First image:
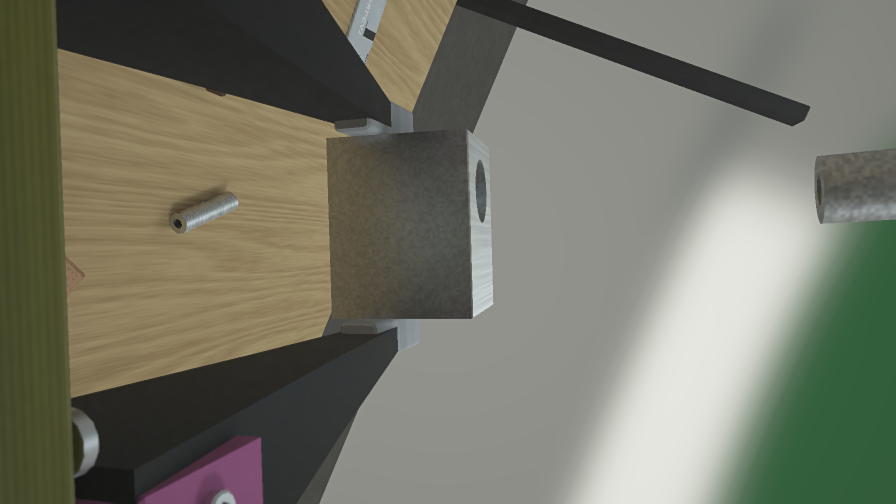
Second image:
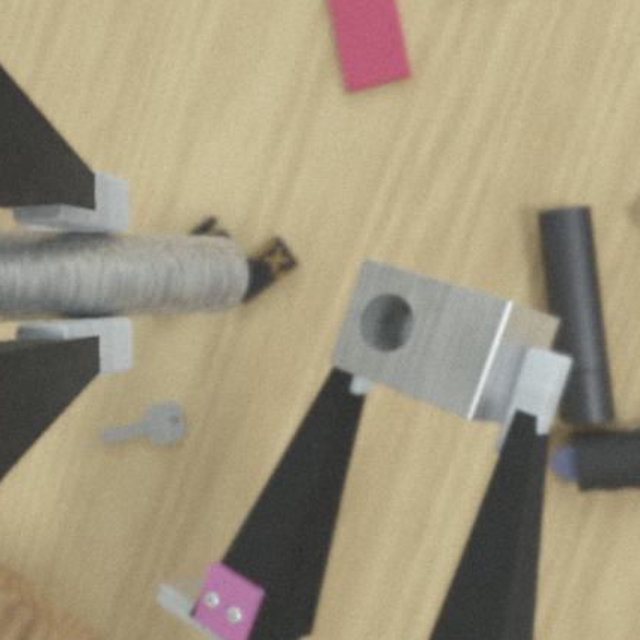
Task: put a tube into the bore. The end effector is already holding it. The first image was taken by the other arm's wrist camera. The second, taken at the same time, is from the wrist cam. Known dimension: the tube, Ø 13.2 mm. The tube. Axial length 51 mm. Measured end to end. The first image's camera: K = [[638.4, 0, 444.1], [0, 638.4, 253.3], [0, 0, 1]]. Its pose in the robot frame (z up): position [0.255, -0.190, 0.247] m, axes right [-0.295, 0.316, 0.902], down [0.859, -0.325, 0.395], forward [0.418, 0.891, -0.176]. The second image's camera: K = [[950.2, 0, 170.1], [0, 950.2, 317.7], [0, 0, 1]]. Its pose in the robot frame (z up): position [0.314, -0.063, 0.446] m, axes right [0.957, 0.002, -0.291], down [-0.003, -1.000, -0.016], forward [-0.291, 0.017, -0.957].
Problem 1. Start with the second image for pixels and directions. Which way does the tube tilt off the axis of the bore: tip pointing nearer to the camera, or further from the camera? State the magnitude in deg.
Nearer, 3°
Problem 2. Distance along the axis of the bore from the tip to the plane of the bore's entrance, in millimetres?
66.2 mm
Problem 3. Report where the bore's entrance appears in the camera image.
(386, 322)
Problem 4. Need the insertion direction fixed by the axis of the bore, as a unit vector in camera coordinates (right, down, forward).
[0.65, 0.13, 0.75]
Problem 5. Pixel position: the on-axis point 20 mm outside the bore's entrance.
(341, 311)
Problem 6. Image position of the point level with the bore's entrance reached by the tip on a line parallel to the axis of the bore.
(398, 322)
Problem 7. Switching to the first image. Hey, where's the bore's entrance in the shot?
(481, 191)
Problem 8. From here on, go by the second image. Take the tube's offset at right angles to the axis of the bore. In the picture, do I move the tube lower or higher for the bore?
Move it lower in the picture.
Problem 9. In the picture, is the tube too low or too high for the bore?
It's too high in the picture.
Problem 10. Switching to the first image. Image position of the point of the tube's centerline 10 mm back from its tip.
(880, 185)
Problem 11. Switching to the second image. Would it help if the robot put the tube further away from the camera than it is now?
Yes
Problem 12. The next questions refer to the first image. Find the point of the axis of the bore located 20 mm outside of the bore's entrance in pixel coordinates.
(575, 186)
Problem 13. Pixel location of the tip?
(819, 190)
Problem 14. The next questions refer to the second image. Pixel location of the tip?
(219, 274)
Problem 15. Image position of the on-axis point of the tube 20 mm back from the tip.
(134, 275)
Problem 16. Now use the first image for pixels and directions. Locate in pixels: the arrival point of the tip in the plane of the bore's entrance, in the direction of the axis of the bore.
(482, 204)
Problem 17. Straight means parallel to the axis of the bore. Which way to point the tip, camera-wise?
Toward the camera.
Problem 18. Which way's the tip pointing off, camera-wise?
Away from the camera.
